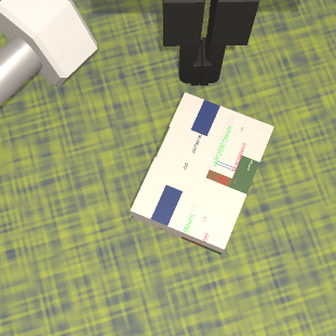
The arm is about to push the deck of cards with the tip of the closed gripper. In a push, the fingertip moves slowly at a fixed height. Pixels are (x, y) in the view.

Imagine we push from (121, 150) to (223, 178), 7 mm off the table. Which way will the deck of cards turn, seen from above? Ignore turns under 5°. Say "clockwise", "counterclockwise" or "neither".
neither

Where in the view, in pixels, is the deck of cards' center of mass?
(202, 172)
